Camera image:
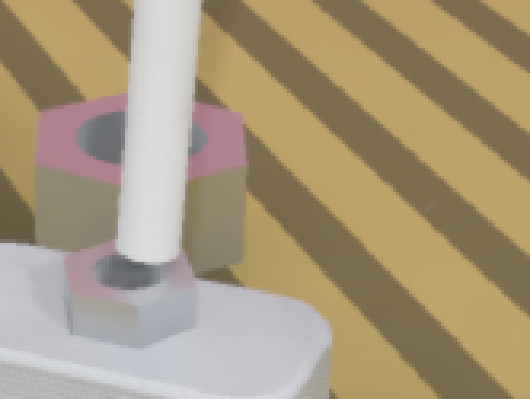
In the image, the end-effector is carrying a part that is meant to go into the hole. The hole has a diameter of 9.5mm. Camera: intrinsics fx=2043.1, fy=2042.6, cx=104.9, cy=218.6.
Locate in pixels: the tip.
(148, 248)

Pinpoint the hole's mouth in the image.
(129, 271)

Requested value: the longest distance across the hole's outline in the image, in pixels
69 px

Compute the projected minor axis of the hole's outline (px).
33 px

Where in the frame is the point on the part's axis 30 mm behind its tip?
(164, 46)

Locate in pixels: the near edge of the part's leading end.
(148, 262)

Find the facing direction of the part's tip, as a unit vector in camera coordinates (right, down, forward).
[-0.06, 0.89, 0.45]

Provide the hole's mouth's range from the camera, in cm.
28.0 cm

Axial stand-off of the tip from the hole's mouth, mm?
1.8 mm

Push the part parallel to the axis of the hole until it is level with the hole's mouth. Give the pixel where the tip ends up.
(148, 259)

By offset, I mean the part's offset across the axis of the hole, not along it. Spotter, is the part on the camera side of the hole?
No

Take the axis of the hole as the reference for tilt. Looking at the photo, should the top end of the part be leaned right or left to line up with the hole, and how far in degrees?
Left, 3°

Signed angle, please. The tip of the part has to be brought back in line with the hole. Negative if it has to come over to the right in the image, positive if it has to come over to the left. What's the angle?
-3°

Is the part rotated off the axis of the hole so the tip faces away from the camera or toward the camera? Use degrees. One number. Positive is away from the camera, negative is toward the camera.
-1

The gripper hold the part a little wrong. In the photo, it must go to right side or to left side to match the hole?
Left side

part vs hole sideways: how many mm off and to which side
2.6 mm, right
